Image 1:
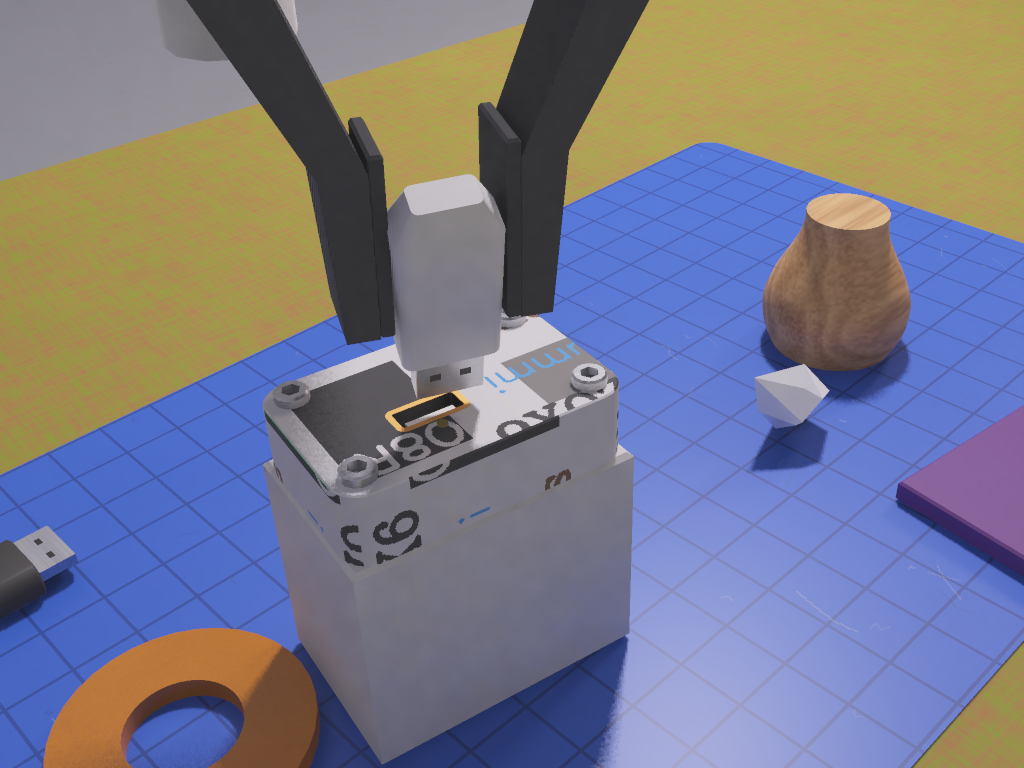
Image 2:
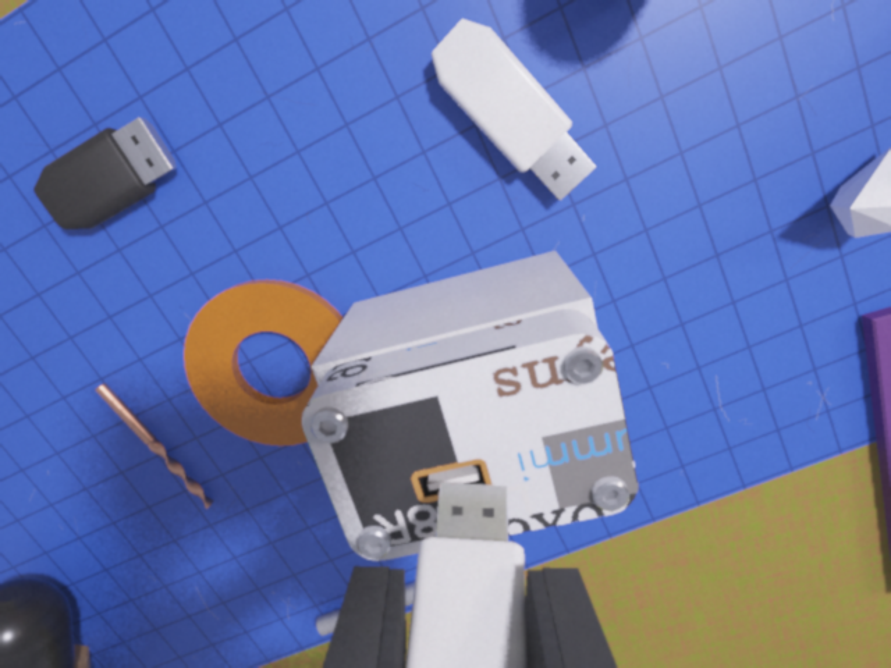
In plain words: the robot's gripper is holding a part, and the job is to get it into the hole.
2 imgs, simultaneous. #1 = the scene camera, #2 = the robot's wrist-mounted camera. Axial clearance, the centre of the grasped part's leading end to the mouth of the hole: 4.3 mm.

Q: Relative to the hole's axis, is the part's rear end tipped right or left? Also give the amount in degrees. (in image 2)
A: Left, 2°
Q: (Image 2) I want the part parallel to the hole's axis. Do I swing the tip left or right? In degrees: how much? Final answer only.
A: Left, 2°
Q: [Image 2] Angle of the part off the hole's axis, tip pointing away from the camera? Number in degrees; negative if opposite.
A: -22
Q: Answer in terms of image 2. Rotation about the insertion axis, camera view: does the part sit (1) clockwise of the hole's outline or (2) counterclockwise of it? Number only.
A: 1
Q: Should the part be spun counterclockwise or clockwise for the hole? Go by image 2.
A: Counterclockwise
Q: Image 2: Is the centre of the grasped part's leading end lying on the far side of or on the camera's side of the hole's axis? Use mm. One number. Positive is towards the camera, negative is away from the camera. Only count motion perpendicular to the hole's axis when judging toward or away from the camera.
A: 0.9
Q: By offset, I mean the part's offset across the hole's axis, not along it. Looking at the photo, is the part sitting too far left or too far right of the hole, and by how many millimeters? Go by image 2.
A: Too far right, 4.1 mm
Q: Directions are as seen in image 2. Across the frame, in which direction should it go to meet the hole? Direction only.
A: left
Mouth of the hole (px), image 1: [428, 409]
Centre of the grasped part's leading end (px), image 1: [447, 382]
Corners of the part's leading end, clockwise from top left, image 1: [410, 379], [476, 365], [483, 385], [417, 400]
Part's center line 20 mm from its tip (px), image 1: [445, 313]
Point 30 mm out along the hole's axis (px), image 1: [413, 259]
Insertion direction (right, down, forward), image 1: [0.04, 0.82, 0.57]
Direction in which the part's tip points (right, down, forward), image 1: [-0.04, 0.56, 0.83]
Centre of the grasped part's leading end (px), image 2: [473, 490]
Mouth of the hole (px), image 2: [451, 480]
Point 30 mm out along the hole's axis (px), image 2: [446, 605]
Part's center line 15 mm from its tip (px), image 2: [470, 570]
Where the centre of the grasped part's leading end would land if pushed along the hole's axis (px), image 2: [473, 477]
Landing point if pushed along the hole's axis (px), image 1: [449, 402]
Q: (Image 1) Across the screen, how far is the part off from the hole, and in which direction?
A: 3.8 mm to the right
